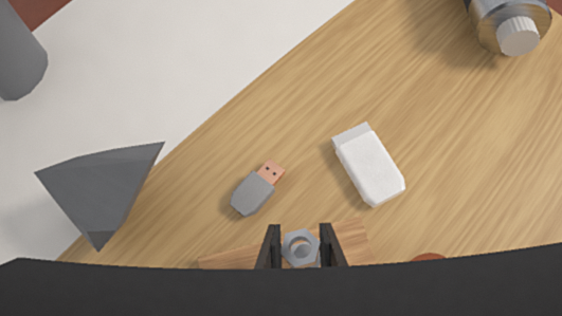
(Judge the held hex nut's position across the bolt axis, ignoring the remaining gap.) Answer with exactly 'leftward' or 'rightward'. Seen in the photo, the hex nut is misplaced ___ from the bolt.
leftward
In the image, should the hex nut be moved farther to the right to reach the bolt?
Yes
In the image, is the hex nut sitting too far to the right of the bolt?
No
